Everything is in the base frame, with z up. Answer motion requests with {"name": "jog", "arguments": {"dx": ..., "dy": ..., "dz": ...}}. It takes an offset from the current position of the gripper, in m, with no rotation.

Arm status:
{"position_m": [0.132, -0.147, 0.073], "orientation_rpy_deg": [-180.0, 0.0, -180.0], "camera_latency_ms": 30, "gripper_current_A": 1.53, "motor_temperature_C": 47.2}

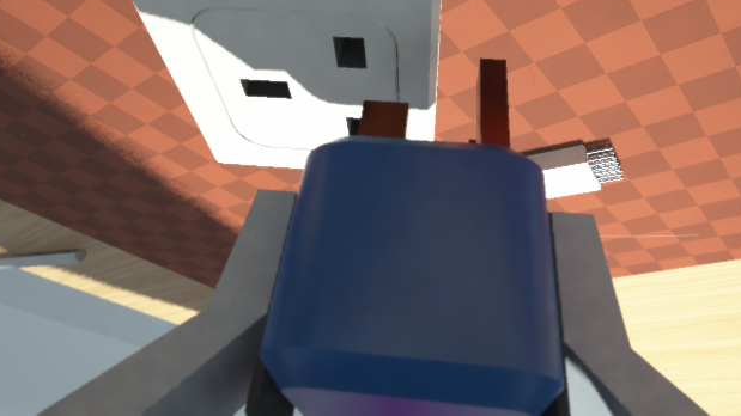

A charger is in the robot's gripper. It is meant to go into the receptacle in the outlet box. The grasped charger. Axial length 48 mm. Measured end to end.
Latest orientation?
[-180.0, 0.0, -180.0]
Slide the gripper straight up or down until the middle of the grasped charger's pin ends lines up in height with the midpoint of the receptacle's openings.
{"name": "jog", "arguments": {"dx": 0.000, "dy": 0.000, "dz": -0.004}}
